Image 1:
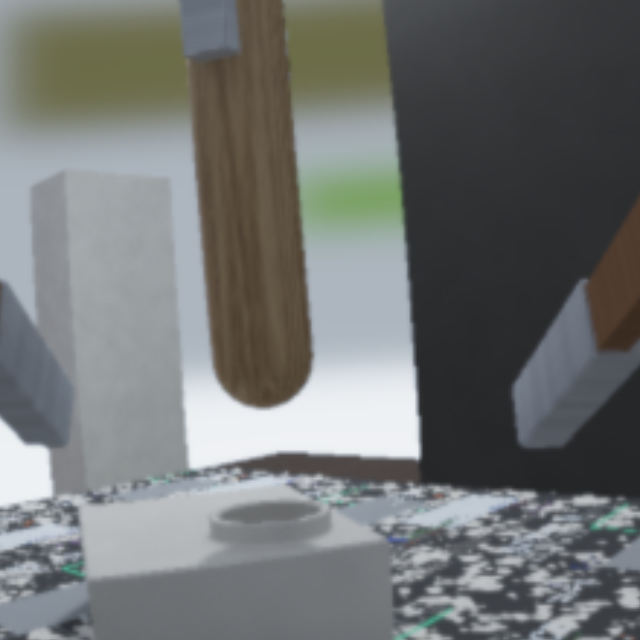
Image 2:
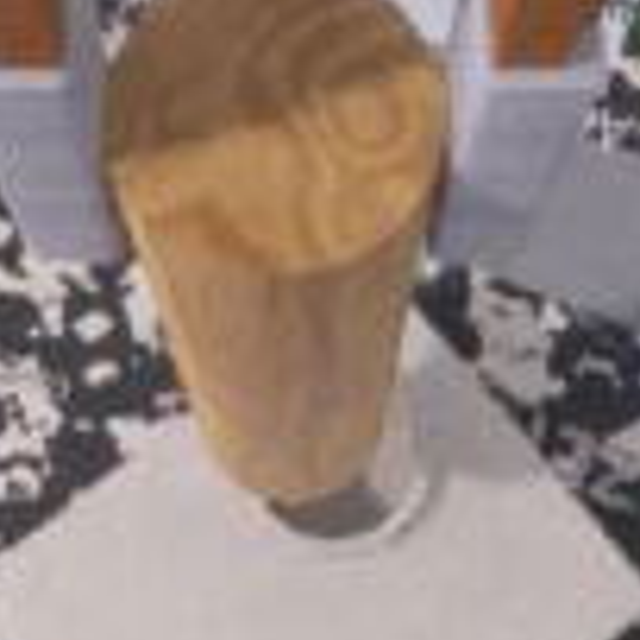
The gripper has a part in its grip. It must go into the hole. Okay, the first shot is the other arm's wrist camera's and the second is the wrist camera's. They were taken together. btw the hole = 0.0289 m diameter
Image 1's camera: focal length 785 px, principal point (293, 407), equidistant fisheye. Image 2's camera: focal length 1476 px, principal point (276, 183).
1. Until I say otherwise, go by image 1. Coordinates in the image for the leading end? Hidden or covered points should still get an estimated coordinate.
(267, 408)
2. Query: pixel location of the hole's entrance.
(269, 510)
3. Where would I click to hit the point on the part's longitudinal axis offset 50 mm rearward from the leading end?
(251, 231)
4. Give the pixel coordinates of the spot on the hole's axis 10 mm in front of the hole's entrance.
(267, 475)
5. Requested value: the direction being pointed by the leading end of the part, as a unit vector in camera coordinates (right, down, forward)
[0.09, 0.99, 0.14]
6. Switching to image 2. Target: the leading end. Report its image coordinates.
(292, 425)
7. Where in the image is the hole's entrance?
(334, 454)
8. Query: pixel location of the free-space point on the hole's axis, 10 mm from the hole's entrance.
(331, 443)
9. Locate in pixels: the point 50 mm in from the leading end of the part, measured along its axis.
(287, 340)
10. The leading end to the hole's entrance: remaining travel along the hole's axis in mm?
28.2 mm
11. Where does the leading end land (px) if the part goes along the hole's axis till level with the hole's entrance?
(304, 458)
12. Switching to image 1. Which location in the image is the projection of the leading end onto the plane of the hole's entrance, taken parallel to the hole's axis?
(274, 506)
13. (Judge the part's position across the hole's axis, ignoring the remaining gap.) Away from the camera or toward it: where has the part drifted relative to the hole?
Away from it
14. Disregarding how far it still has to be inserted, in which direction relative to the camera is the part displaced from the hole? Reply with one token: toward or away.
away
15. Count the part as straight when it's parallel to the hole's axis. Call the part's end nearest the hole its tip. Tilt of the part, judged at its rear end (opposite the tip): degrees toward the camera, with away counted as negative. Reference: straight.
3°
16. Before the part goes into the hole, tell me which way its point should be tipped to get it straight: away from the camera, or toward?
Toward
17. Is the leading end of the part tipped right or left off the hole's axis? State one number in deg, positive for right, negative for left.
1
